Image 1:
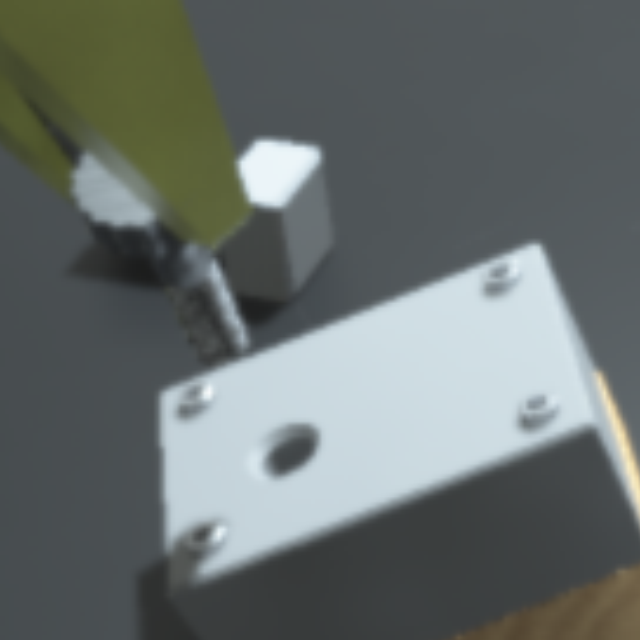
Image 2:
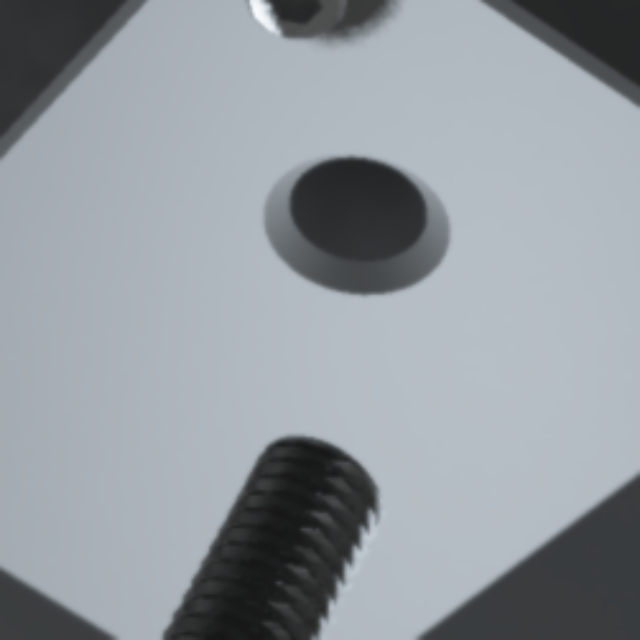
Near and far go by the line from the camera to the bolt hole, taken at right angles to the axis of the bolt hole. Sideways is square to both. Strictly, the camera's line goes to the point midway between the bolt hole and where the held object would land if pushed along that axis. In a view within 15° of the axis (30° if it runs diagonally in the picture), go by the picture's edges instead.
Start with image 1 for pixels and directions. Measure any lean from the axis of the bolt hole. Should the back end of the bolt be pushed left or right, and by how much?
Left, 6°

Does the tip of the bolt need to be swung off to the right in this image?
Yes.

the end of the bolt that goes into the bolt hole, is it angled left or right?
left

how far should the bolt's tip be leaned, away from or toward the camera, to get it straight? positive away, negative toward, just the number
-15°

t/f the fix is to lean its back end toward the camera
false

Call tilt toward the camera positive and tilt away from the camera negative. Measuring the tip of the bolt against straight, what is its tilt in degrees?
-15°
